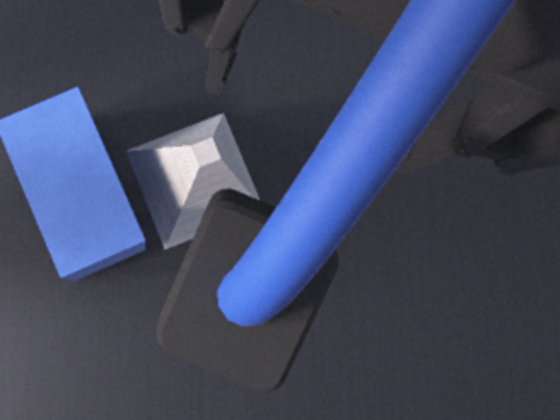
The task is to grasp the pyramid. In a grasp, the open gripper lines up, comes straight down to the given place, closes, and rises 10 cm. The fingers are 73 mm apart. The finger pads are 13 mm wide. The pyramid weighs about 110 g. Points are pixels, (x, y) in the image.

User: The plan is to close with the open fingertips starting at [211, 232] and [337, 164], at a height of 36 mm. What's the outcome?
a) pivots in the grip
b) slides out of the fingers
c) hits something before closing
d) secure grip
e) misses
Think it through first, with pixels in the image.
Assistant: Way in: clear.
Between the pads: nothing. They close 3 mm to the side of it.
Answer: e
